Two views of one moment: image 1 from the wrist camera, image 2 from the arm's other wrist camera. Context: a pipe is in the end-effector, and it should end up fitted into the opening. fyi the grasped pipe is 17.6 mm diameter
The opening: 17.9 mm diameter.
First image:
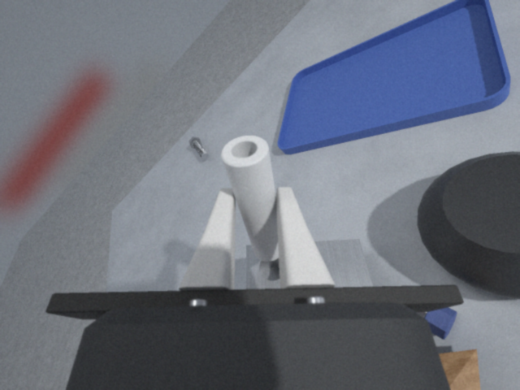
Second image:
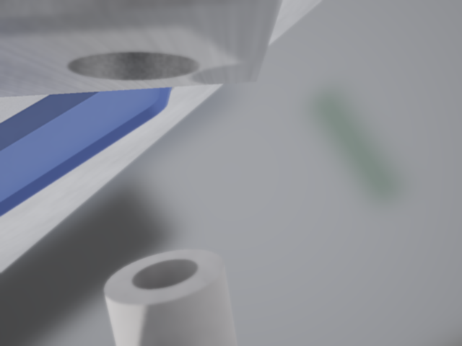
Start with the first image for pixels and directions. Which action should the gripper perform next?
Tilt the pipe's back end 5° right and 6° toward the camera, pivoting on its leading end. Move the pipe 0.0017 m right and 0.0013 m toward the camera. Then push it straight in.

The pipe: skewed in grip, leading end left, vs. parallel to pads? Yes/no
No

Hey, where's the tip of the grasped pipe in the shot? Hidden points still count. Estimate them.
[268, 247]

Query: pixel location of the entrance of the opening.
[272, 267]

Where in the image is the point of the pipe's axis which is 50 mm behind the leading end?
[254, 188]

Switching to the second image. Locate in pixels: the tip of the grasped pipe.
[165, 273]

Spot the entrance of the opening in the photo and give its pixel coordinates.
[136, 68]

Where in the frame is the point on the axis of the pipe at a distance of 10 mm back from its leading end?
[177, 333]

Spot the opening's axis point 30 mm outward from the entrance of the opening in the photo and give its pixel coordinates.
[152, 278]

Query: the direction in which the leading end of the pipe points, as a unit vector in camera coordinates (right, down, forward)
[-0.15, -0.97, -0.17]

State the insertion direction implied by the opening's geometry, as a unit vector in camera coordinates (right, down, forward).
[-0.06, -1.00, -0.07]

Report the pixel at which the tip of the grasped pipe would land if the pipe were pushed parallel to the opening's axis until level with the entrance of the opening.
[150, 69]

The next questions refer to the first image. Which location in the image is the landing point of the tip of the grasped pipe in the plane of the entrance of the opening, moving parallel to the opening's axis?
[269, 265]
